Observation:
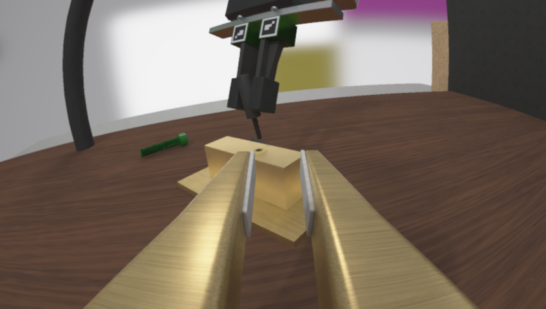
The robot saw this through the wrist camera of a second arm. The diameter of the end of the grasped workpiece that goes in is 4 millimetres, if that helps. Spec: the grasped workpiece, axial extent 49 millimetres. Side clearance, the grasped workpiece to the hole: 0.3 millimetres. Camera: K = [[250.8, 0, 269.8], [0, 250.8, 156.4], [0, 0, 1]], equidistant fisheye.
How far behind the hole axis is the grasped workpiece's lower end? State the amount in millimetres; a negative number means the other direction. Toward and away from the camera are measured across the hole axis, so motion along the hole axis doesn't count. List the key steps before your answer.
Tip at (259, 139), hole at (258, 150)
Gap along the axis ≈ 8.0 mm
Pushed straight in, it lands at (260, 149)
Its miss has a component of 0.8 px away from the viewer
Scale that way ≈ 0.47 px/mm
Offset = 0.8 / 0.47 = 1.7 mm
Final answer: 1.7

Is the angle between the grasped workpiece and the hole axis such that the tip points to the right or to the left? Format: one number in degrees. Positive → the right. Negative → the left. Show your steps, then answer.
Tip at (259, 139)
30 mm back along its center line: (249, 100)
If it were straight, that would be at (255, 99)
The difference has a component of 5.5 px to the left
At about 1.4 px/mm, that's 5.5 / 1.4 = 3.9 mm
Its rear end leans asin(3.9 / 30) = 7° that way, so its tip points to the right
Final answer: 7
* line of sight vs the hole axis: 69°
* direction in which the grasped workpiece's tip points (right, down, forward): [0.22, 0.89, 0.40]
